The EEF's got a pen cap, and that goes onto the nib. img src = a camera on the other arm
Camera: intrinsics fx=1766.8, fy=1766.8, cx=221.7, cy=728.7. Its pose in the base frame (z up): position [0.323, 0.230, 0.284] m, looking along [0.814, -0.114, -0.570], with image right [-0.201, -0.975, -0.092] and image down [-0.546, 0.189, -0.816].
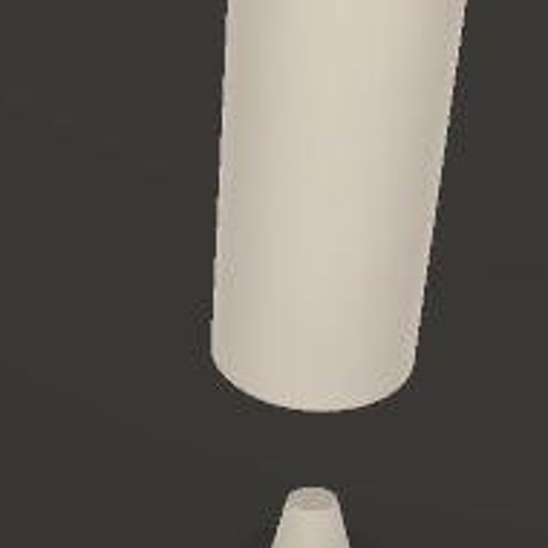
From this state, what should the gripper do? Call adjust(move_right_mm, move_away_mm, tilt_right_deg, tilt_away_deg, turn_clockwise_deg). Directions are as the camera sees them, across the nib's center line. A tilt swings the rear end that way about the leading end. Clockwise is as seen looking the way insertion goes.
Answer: adjust(0.2, -5.0, -4, 9, 0)
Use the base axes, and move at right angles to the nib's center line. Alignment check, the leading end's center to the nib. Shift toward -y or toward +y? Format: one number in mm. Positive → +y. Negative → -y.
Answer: +1.0
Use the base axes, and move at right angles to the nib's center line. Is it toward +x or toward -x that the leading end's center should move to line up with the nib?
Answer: -x
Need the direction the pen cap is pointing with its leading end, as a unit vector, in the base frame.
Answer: [0.21, 0.09, -0.97]
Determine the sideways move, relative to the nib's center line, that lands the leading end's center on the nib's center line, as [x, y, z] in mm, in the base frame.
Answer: [-4.9, 1.0, -0.1]
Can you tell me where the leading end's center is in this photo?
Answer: (312, 353)
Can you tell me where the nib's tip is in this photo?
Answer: (312, 499)
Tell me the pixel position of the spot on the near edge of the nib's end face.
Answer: (311, 511)
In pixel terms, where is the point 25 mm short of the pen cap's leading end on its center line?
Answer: (339, 65)
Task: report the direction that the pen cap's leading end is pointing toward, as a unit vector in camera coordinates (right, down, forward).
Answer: [-0.04, 0.70, 0.71]
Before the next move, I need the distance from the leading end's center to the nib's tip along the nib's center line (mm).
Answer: 11.0 mm
